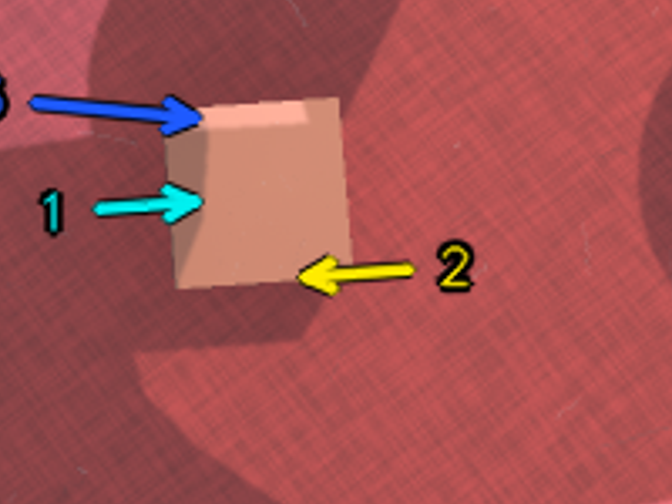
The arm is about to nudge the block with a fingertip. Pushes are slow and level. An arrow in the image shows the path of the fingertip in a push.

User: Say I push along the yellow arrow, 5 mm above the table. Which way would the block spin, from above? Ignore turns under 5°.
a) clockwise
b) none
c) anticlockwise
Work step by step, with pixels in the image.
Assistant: The push goes from [408, 269] to [305, 277].
In the image, it goes mostly left.
The center of mass is at [253, 196]. Projected to the push's height, it's at [250, 199].
The push's line passes below the center of mass.
Pushing left, below the center of mass, turns it clockwise.
Answer: a
